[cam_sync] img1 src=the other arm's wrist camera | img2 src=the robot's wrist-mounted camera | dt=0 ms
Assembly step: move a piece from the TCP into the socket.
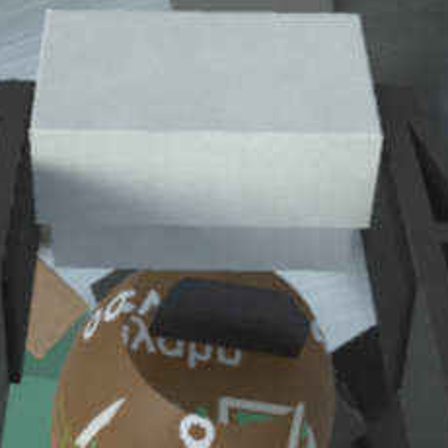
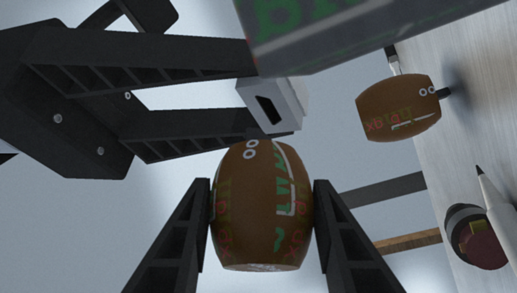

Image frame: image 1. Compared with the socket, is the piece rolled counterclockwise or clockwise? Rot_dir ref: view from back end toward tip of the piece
counterclockwise
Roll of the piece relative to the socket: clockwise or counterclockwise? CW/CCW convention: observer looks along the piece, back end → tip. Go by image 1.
counterclockwise
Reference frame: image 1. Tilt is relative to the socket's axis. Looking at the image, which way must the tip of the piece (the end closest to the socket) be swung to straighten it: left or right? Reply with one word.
left
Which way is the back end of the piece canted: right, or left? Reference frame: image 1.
It's canted left.
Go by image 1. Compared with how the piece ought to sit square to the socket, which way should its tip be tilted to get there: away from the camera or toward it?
Away from the camera
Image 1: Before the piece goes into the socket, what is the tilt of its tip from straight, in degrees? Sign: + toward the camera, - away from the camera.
+3°
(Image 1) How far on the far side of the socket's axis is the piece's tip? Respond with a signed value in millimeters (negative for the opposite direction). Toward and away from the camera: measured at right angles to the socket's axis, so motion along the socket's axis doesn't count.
1.4
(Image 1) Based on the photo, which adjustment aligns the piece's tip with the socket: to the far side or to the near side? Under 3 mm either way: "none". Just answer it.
none
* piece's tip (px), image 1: [236, 298]
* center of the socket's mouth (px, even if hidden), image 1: [199, 212]
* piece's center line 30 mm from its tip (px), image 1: [190, 414]
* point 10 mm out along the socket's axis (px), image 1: [196, 264]
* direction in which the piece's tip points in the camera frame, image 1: [0.20, -0.74, -0.64]
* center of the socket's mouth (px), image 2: [270, 110]
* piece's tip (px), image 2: [261, 136]
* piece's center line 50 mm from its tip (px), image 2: [261, 257]
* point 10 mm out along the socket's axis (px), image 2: [267, 128]
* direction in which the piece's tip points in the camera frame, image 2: [0.01, -0.93, 0.38]
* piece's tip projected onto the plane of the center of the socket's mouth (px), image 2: [267, 102]
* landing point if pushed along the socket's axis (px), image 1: [243, 206]
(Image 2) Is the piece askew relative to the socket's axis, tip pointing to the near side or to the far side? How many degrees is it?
near side, 8°
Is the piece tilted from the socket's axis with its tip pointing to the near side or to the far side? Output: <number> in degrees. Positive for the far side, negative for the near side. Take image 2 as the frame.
-8
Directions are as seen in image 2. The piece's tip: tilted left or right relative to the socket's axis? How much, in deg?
left, 8°
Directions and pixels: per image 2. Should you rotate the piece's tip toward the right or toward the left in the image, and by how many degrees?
Toward the right, 8°
